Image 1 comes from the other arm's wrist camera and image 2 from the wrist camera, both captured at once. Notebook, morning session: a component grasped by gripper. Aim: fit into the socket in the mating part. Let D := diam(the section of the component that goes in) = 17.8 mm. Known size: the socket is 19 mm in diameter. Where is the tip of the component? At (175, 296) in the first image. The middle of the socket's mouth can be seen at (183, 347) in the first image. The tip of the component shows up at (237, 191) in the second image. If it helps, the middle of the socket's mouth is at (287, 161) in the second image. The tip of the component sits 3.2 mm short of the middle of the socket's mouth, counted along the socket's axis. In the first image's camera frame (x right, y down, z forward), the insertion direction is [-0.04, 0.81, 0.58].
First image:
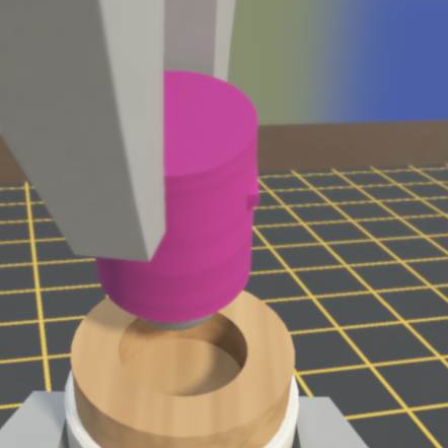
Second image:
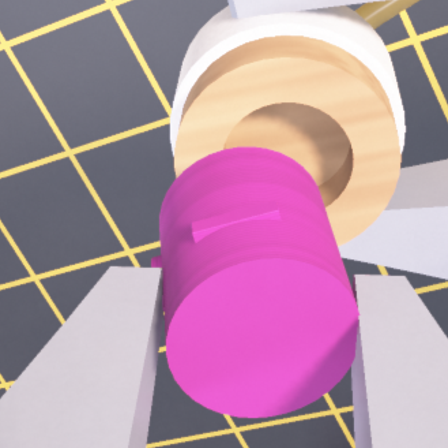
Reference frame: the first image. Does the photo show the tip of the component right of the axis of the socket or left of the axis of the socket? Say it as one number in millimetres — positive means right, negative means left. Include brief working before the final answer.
Tip at (175, 296), socket at (183, 347)
Gap along the axis ≈ 3.2 mm
Pushed straight in, it lands at (175, 312)
Its miss has a component of 8.8 px left
Scale that way ≈ 6.64 px/mm
Offset = 8.8 / 6.64 = 1.3 mm
Final answer: -1.3

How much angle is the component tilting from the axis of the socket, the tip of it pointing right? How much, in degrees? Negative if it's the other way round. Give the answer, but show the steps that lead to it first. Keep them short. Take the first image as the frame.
Tip at (175, 296)
30 mm back along its center line: (168, 136)
If it were straight, that would be at (179, 119)
The difference has a component of 10.1 px left
At about 7.86 px/mm, that's 10.1 / 7.86 = 1.3 mm
Its tail end leans asin(1.3 / 30) = 2° that way, so its tip points right
Final answer: 2

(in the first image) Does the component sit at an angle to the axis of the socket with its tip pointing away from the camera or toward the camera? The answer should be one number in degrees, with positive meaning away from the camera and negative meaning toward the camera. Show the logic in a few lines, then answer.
If it were straight, the component would be seen about 49° from end-on
It's seen about 42° from end-on
Its tail end leans 49 - 42 = 7° toward the camera, so its tip points away from the camera
Final answer: 7

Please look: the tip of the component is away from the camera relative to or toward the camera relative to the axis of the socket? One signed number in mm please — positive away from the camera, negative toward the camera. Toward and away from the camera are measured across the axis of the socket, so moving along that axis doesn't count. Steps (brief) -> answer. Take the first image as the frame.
The first image: tip at (175, 296), socket at (183, 347)
The second image: tip at (237, 191), socket at (287, 161)
Let g be the gap along the axis, d the offset away from the first image's camera, and s the offset to the right in the first image
s ≈ -1.3 mm
In the first image it looks 7.6 mm out along the axis: 0.72 g + 0.7 d + 0.01 s = 7.6
In the second image it looks -7.2 mm across the axis (right is positive): -0.98 d - 0.22 s = -7.2
Solving: g = 3.1 mm, d = 7.6 mm
Final answer: 7.6

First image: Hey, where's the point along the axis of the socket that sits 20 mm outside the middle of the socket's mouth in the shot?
(186, 237)

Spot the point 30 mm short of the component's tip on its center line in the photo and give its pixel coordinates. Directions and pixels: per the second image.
(262, 326)

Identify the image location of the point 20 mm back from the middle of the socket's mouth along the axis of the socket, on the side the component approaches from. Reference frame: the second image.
(288, 239)

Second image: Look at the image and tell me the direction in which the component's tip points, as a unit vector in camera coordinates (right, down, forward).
[-0.16, -0.41, 0.90]

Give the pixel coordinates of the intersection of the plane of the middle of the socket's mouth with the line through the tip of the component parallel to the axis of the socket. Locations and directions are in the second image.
(238, 180)

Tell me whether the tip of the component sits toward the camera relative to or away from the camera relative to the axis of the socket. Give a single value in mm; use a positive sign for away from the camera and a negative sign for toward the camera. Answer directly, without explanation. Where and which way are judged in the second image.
3.3

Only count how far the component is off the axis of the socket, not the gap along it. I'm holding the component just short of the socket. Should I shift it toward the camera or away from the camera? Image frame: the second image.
I should shift it toward the camera.
